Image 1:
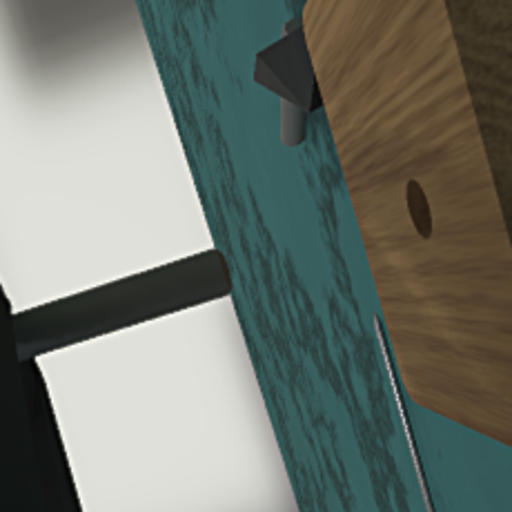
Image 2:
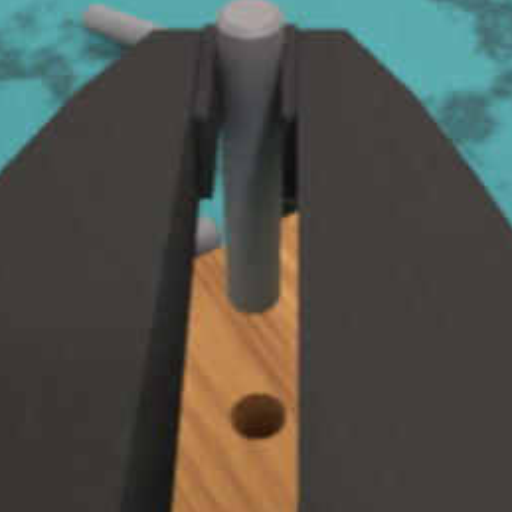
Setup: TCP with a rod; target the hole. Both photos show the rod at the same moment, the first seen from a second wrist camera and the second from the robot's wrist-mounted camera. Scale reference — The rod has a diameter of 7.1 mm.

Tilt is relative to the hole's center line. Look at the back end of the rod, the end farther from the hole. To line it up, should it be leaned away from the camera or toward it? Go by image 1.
Away

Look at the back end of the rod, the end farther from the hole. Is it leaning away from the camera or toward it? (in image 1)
Toward it

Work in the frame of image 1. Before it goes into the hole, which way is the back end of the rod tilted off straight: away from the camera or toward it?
The back end is tilted 2.6° toward the camera.
